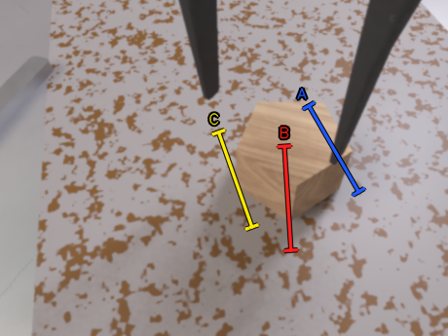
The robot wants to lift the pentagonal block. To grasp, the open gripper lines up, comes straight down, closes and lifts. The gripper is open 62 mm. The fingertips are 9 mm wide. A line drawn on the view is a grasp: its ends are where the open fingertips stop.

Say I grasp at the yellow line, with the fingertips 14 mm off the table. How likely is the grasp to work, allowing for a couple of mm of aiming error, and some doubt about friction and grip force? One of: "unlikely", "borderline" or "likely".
unlikely
